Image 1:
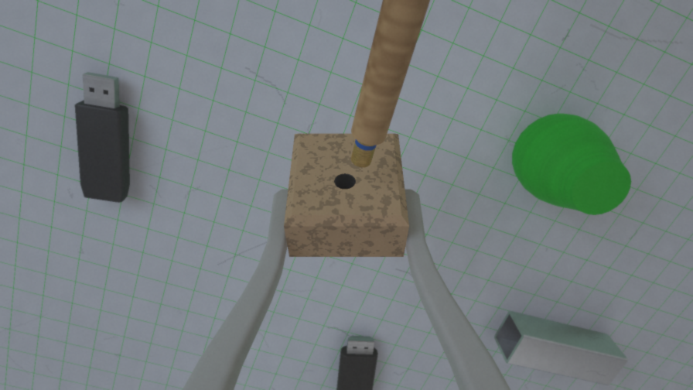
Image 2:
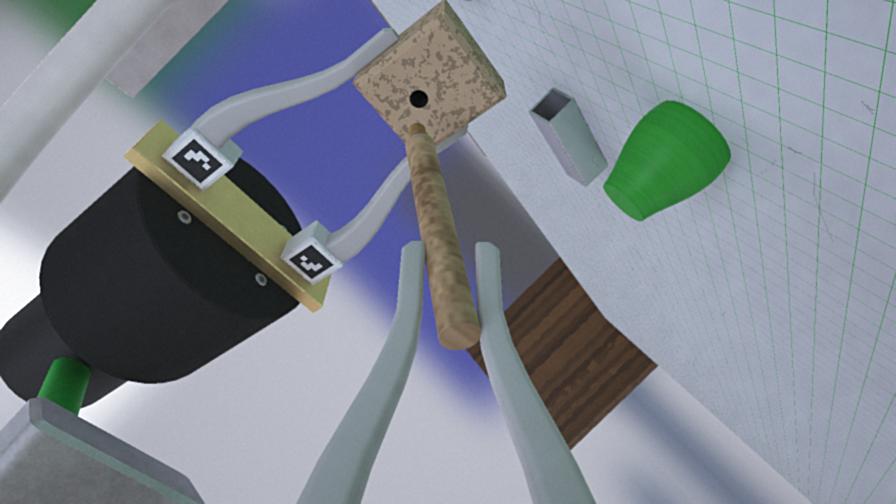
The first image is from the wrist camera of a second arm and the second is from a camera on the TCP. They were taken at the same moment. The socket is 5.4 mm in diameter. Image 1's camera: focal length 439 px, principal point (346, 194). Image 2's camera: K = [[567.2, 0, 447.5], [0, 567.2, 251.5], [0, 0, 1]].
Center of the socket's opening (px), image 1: (344, 181)
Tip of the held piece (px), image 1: (360, 160)
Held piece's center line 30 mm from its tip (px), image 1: (393, 46)
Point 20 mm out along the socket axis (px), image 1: (344, 122)
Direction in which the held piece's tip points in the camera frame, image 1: [-0.19, 0.69, 0.70]
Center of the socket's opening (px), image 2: (418, 99)
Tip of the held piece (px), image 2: (416, 130)
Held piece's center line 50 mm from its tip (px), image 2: (441, 245)
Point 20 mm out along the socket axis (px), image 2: (415, 127)
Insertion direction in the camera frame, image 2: [0.01, -0.60, 0.80]
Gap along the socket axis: 10.8 mm
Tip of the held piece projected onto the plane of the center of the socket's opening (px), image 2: (418, 114)
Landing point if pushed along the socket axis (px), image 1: (359, 190)
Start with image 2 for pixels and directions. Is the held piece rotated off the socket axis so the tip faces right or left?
Left
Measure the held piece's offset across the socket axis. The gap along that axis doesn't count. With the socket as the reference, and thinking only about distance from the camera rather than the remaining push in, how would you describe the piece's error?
Further from the camera than the target
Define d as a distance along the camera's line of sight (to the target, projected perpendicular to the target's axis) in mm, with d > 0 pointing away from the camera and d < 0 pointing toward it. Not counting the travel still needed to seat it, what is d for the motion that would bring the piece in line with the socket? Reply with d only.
-5.0
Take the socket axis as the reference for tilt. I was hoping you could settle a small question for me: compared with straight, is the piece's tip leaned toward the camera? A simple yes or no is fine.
Yes
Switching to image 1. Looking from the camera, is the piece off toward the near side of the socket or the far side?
Near side
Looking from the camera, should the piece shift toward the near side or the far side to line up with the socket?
Far side
